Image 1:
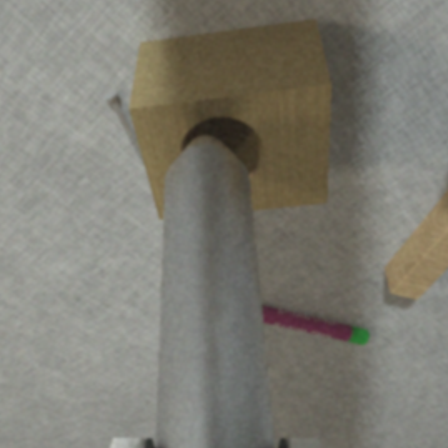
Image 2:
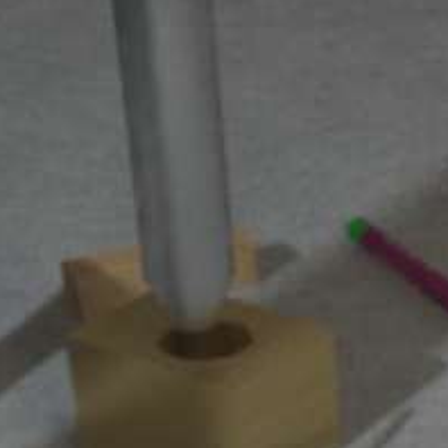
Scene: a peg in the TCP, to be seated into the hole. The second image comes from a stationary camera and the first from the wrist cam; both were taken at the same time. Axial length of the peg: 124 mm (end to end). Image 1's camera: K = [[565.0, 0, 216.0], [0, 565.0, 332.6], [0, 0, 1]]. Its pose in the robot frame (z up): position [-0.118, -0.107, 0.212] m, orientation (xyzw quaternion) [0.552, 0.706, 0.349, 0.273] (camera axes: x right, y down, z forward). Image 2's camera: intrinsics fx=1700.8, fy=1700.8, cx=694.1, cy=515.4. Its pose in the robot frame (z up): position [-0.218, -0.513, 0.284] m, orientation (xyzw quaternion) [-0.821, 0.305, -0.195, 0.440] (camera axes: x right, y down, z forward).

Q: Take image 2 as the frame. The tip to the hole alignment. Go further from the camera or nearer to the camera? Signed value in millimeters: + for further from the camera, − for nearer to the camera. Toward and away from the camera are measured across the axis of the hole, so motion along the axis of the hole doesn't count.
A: 9

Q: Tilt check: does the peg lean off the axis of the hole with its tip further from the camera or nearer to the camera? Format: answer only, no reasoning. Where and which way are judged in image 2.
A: nearer

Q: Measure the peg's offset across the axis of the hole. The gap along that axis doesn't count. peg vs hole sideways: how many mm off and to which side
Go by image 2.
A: 3 mm, left

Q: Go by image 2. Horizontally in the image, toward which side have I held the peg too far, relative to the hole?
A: The left.
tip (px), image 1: (206, 151)
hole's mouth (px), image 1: (221, 154)
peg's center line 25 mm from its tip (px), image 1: (208, 205)
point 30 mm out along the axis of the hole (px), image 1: (222, 212)
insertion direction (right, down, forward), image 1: [0.00, -0.79, 0.61]
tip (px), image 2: (194, 323)
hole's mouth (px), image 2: (206, 338)
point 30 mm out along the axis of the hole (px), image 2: (195, 247)
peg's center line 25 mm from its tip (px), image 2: (186, 243)
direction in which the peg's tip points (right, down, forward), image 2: [-0.05, 0.87, 0.49]
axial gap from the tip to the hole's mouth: 10 mm
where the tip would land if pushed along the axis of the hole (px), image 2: (198, 352)
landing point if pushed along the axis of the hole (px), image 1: (206, 134)
